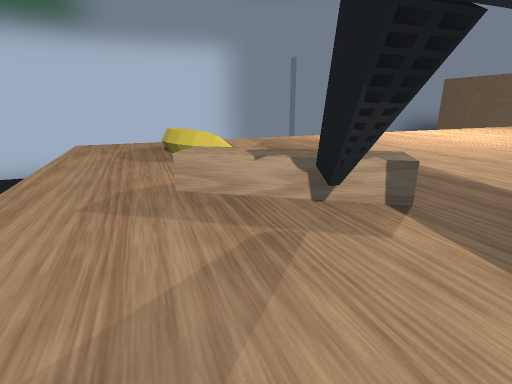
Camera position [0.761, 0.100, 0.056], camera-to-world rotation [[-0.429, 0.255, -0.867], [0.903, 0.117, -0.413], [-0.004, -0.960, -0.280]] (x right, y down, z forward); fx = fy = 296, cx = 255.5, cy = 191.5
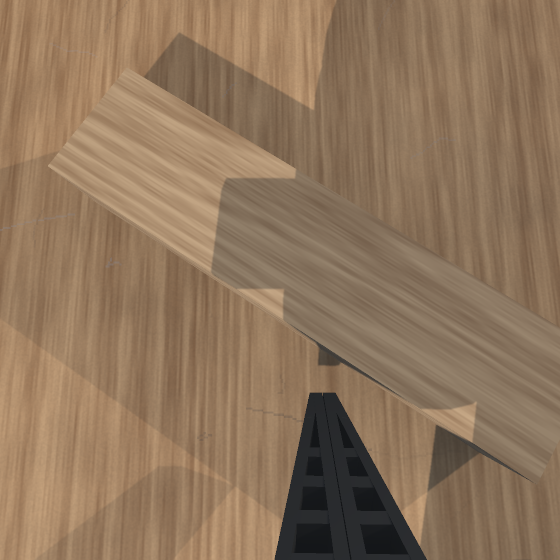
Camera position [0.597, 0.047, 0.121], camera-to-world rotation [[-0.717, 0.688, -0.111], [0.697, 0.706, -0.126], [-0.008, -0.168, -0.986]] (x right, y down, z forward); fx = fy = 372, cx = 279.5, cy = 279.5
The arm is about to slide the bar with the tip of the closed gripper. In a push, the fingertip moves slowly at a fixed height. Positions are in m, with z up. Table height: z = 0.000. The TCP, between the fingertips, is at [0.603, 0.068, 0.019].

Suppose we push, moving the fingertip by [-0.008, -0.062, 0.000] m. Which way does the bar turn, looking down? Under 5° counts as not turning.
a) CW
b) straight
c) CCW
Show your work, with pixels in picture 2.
The push goes from [321, 418] to [185, 234].
In picture 2, it goes mostly up.
The center of mass is at [308, 265]. Projected to the push's height, it's at [309, 260].
The push's line passes left of the center of mass.
Pushing up, left of the center of mass, turns it clockwise.
Answer: a
